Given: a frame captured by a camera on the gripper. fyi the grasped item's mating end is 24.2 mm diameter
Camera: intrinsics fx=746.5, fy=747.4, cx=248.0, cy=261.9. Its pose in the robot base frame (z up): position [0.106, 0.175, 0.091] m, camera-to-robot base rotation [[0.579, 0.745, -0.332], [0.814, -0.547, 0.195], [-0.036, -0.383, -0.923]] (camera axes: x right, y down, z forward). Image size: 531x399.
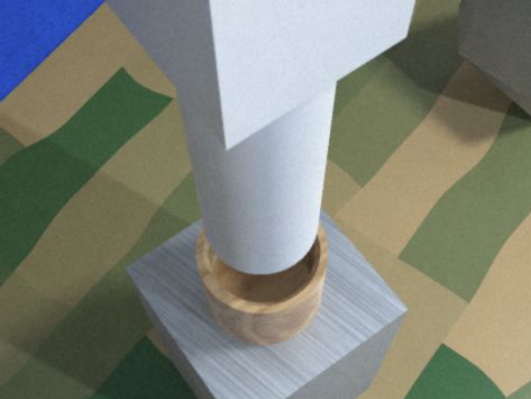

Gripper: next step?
It's lined up and straight, so slide it straight in.
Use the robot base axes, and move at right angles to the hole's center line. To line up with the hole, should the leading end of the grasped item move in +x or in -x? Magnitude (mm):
0 mm
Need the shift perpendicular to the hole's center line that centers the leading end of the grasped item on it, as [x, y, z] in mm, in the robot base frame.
[0.0, -0.1, 0.0]
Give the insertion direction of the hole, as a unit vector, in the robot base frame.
[0.00, 0.00, -1.00]
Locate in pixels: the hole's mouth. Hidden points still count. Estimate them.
(261, 250)
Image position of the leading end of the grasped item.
(260, 225)
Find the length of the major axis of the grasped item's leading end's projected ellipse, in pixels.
94 px
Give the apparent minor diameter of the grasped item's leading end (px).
85 px
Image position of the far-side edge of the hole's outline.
(259, 202)
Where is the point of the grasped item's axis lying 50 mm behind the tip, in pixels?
(255, 84)
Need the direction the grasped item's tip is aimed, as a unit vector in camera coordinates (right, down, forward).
[0.03, 0.38, 0.92]
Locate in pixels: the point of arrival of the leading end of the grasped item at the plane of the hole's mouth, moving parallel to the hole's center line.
(262, 250)
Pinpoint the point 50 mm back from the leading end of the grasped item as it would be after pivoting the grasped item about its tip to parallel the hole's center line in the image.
(254, 84)
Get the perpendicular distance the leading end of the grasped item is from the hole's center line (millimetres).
0 mm
